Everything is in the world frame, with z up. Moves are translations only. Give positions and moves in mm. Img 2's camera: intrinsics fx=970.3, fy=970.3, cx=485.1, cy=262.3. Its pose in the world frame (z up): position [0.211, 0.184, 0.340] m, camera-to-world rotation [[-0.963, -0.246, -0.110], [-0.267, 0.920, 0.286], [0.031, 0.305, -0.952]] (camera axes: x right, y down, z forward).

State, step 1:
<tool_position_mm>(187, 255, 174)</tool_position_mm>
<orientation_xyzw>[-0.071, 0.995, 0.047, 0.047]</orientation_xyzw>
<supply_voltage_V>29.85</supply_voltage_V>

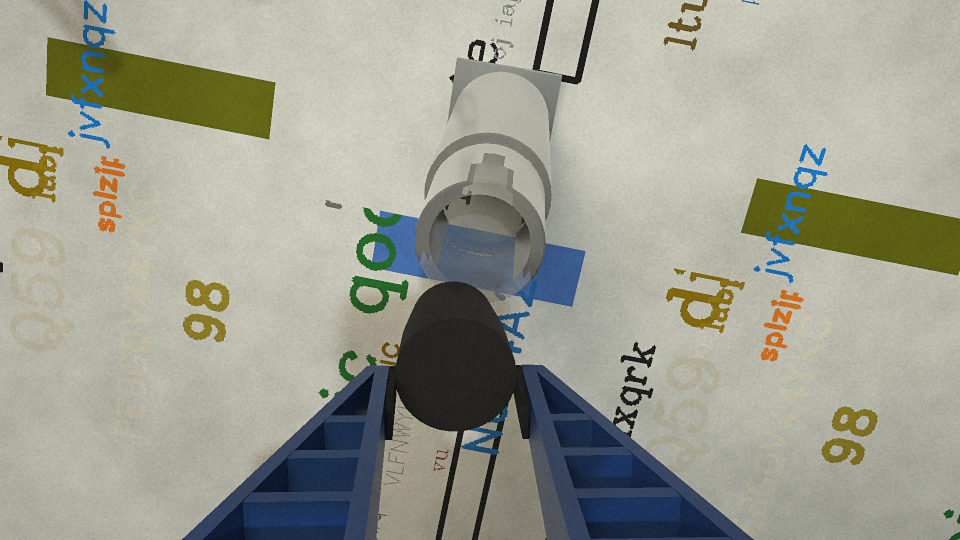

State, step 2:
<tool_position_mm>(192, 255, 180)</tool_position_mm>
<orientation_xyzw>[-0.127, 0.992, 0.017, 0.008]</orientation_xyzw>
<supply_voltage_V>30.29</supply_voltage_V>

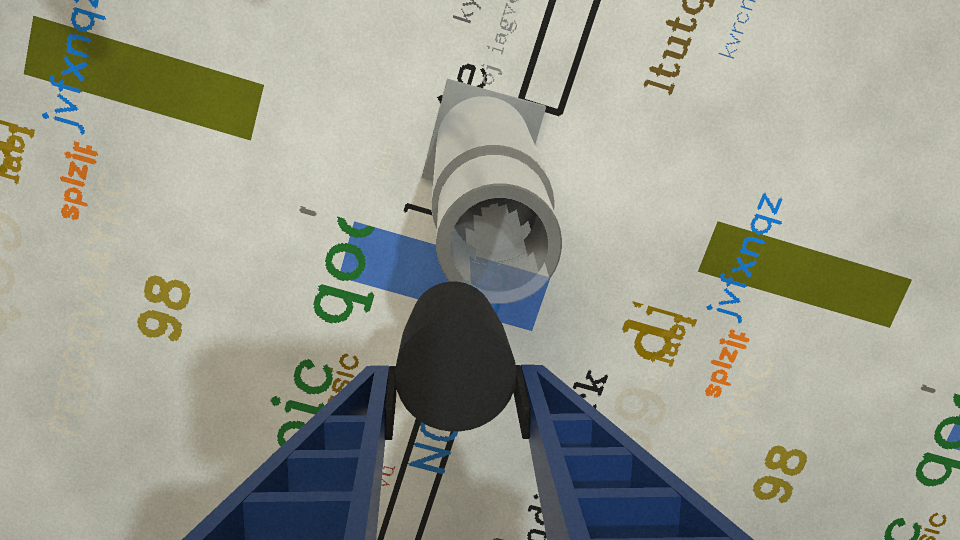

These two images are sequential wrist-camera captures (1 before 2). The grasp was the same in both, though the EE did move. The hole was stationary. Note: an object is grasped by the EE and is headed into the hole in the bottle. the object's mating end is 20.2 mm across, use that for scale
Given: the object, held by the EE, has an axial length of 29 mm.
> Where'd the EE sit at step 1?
(187, 255, 174)
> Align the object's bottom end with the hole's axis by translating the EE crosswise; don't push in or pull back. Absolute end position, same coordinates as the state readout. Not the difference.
(186, 240, 180)
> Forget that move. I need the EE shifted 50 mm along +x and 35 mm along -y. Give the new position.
(242, 220, 180)
